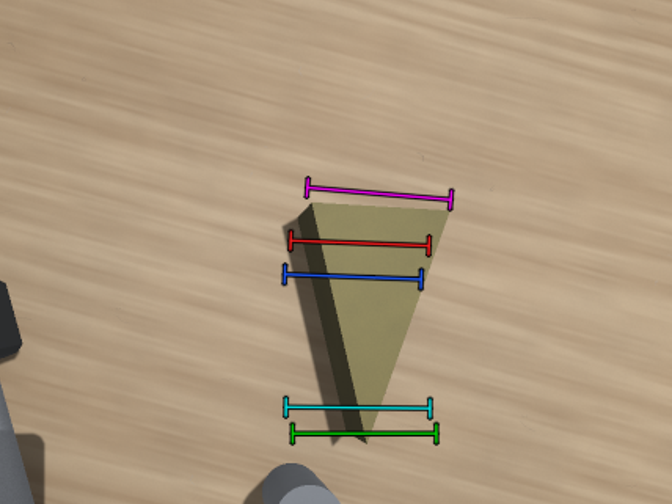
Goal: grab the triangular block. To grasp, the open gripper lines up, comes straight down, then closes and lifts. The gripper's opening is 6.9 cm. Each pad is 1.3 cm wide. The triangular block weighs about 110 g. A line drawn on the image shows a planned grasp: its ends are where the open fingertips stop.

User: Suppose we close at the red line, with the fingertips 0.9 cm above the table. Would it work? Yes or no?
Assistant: Yes
